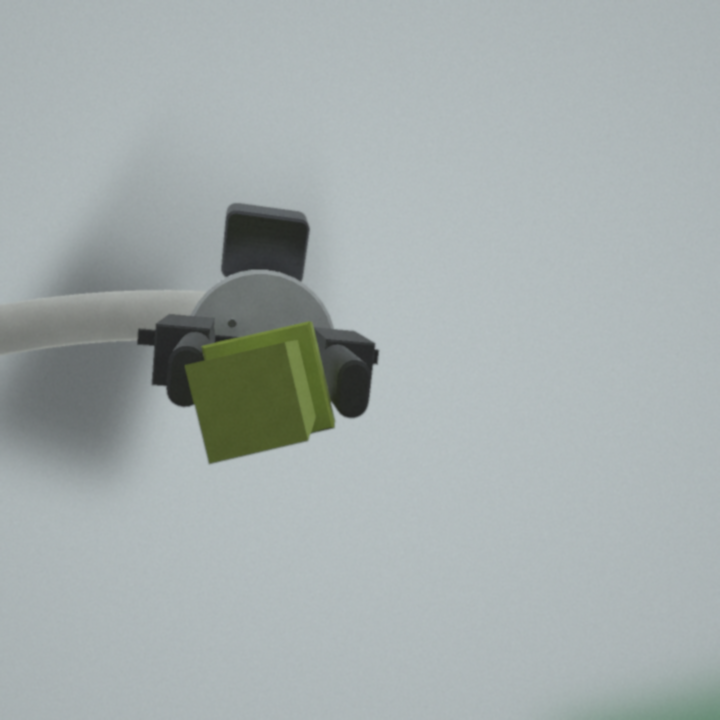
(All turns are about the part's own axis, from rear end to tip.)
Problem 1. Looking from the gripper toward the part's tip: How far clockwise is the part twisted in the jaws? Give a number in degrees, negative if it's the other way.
18

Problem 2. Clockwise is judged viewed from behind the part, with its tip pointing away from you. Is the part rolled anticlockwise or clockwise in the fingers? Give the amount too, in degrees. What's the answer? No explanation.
clockwise, 18°

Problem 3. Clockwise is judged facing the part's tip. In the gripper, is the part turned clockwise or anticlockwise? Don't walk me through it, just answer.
anticlockwise
